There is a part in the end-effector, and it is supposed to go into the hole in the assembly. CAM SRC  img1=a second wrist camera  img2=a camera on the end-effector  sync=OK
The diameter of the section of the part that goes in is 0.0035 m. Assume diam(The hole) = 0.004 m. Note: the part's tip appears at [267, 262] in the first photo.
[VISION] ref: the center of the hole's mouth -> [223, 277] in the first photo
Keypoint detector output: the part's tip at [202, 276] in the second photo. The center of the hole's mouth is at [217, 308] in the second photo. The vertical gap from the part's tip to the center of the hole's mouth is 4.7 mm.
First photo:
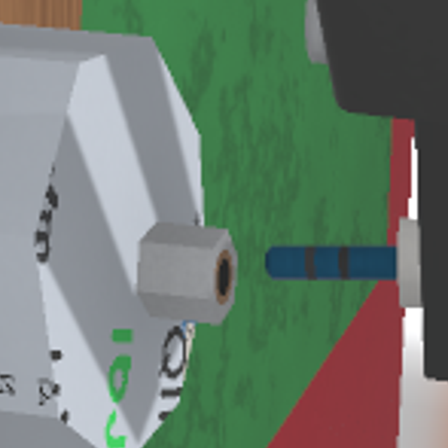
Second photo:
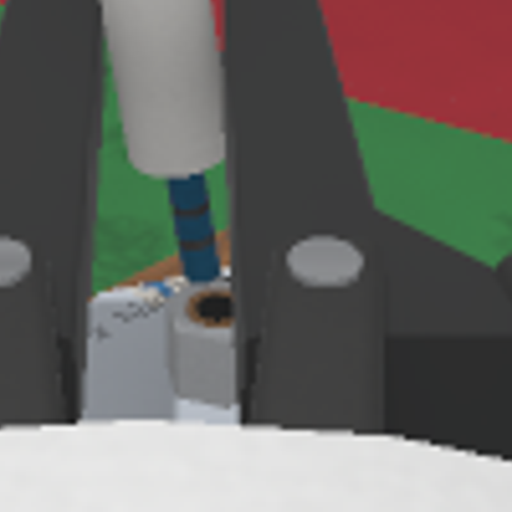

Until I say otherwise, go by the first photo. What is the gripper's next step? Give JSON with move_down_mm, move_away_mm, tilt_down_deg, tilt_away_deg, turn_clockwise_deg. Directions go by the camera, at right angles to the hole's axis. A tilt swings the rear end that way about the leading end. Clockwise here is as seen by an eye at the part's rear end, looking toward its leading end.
{"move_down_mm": 2.0, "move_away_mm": 0.2, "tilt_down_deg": 6, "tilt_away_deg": -5, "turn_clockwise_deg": 0}
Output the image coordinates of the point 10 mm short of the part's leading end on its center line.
[362, 262]
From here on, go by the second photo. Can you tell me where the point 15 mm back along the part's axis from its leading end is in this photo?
[178, 137]
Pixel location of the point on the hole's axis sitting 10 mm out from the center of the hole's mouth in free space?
[217, 218]
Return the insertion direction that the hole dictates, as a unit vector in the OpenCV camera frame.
[0.01, 0.88, 0.47]
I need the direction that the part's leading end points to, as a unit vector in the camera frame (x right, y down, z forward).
[0.15, 0.87, 0.47]
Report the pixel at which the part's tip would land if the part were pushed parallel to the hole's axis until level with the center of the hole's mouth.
[202, 318]
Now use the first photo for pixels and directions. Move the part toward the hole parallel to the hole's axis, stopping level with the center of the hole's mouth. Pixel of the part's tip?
[224, 257]
